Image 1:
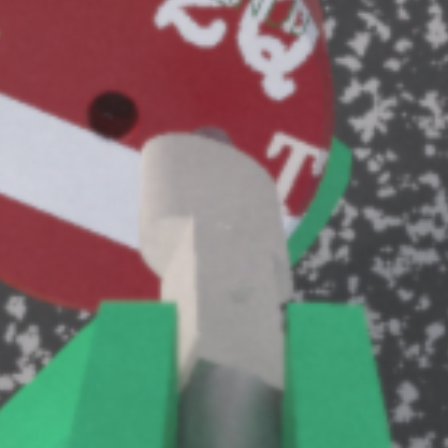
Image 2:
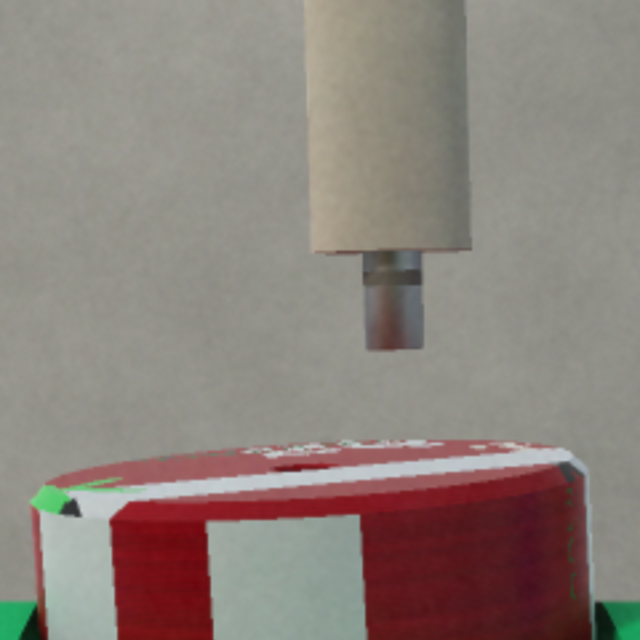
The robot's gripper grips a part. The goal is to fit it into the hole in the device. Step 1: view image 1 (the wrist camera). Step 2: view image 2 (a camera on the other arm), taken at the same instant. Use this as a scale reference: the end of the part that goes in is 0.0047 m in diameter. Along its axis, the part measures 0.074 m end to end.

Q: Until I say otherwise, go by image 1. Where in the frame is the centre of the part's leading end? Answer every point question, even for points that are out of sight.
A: (208, 149)
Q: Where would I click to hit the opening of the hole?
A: (112, 116)
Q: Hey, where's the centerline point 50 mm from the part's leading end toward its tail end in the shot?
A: (222, 363)
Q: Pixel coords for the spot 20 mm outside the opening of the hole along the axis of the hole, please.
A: (99, 182)
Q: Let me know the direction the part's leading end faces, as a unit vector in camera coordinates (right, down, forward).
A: [-0.05, -0.27, 0.96]
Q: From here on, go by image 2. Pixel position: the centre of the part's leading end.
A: (394, 349)
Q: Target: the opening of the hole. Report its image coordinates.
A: (304, 467)
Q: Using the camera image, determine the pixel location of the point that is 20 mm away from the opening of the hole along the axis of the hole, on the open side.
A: (289, 204)
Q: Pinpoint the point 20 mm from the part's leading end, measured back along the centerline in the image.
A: (388, 95)
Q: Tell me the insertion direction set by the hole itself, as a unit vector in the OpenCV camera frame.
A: [0.06, 1.00, 0.08]
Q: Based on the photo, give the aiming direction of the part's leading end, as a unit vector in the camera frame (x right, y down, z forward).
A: [0.03, 1.00, 0.06]
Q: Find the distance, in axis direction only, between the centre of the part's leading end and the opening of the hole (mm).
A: 8.4 mm
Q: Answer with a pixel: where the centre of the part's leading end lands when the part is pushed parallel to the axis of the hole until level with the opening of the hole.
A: (400, 454)
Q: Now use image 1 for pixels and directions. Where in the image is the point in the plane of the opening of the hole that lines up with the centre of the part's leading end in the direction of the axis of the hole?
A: (209, 123)
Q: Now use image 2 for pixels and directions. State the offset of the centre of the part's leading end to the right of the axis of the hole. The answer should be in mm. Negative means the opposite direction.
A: +7.5
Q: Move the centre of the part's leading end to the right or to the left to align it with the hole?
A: Left
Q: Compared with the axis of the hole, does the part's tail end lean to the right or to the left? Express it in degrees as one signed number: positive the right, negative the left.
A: +2
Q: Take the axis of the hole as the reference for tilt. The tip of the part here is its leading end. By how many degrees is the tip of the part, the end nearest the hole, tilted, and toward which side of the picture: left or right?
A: 2° to the left
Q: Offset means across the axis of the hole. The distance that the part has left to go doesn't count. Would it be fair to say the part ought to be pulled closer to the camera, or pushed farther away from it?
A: pulled
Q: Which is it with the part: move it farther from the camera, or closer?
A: Move it closer to the camera, 5.7 mm.
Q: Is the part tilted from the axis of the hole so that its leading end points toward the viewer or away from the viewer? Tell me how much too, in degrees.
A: Toward, 1°
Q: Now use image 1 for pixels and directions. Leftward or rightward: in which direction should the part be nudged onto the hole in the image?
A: Leftward
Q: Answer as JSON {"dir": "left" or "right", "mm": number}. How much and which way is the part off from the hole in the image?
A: {"dir": "right", "mm": 9.4}
